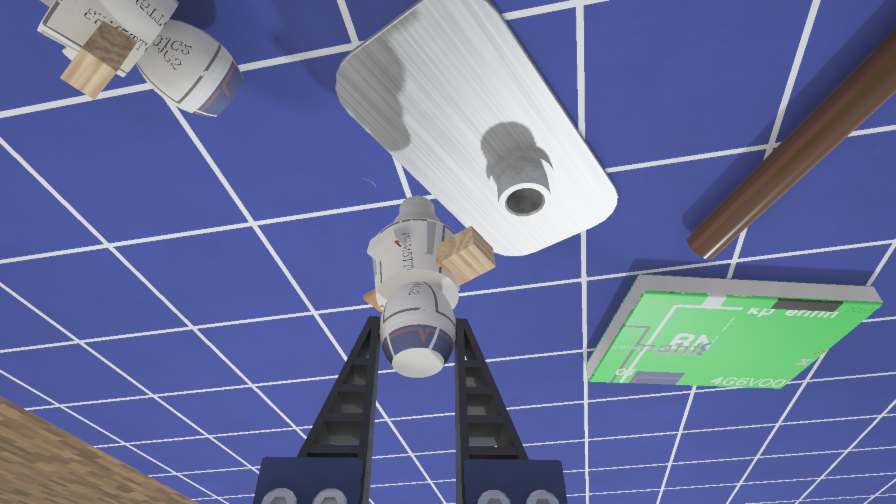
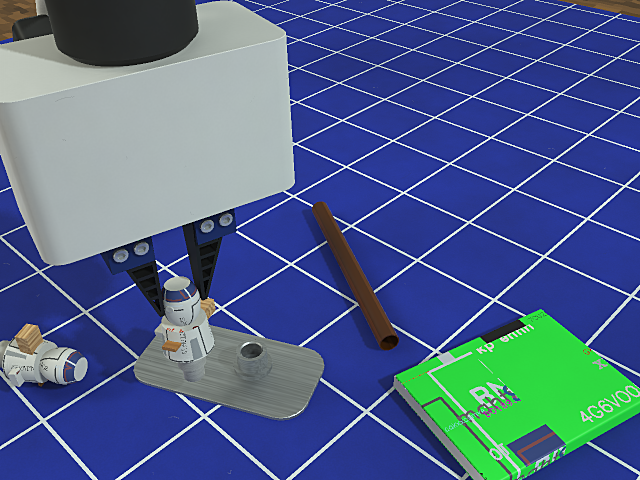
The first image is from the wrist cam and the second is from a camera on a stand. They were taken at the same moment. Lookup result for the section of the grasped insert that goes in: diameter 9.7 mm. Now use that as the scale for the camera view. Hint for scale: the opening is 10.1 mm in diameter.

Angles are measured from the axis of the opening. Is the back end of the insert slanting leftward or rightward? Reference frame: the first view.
It slants rightward.
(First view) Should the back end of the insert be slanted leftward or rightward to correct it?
It should be slanted leftward.
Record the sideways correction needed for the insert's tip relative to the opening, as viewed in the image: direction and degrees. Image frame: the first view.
Right, 2.4°
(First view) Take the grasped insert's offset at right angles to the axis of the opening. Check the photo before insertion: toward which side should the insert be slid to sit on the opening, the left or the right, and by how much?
The right, 30 mm
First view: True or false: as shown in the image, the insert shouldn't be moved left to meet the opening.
True
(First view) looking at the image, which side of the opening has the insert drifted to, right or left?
left
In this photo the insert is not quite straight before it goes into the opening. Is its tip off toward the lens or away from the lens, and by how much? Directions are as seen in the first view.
Away from the lens, 5.2°
